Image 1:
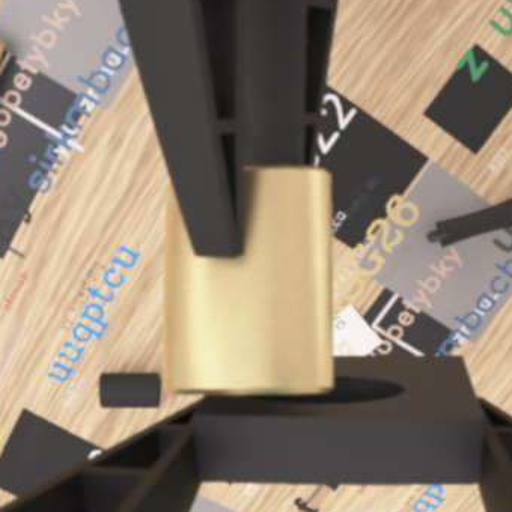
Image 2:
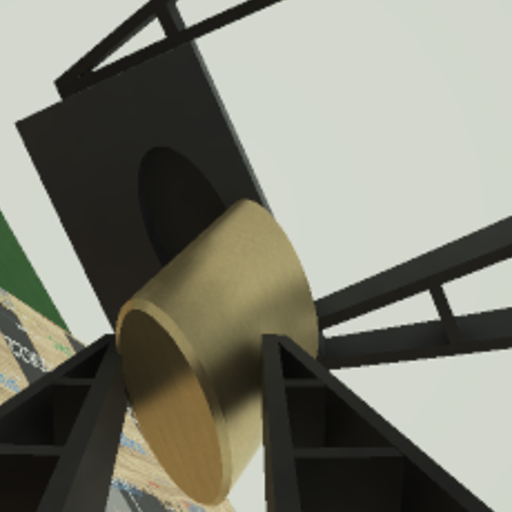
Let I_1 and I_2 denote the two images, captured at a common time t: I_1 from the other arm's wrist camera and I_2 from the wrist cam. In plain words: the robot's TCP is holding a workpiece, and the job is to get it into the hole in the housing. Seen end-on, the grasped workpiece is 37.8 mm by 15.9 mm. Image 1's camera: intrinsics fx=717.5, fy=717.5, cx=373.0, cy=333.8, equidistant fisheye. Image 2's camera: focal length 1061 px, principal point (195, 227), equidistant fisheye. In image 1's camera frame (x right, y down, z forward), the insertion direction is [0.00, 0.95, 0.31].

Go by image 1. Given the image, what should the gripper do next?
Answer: Tilt the workpiece's back end 23° towards the camera, pivoting on its leading end. Turn it 7° counterclockwise, as seen from its back end. Move the workpiece 16 mm right and 8 mm away from the camera. Then guide it straight in.
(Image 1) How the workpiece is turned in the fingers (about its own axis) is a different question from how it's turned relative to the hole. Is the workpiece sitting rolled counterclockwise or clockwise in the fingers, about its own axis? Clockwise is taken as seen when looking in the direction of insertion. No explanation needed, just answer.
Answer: counterclockwise
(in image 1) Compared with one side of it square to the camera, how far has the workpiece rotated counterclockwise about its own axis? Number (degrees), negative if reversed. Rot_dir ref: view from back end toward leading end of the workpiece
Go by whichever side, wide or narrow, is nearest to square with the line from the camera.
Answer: -17
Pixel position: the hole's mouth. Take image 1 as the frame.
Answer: (319, 389)
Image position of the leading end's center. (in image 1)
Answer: (246, 394)
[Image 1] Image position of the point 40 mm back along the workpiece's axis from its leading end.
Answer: (246, 208)
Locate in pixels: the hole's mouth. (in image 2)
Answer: (193, 237)
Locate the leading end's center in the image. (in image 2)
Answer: (273, 288)
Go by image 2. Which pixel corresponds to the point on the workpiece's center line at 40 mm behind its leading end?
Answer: (190, 388)
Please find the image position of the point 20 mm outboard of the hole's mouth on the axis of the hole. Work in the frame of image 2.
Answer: (187, 260)
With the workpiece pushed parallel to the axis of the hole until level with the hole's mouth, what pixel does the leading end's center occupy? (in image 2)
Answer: (273, 284)
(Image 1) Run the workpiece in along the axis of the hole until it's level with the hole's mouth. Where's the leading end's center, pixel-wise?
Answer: (247, 407)
